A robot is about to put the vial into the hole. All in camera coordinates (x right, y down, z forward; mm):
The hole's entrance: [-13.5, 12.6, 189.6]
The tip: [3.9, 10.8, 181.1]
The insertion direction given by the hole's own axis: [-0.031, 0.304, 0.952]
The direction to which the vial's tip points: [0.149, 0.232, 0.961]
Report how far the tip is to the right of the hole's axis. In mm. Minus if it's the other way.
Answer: 17

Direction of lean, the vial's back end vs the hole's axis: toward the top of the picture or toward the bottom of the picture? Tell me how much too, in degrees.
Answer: 4° down

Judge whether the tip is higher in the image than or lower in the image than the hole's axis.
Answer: lower

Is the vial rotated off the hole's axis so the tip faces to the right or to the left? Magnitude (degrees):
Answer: 10° right
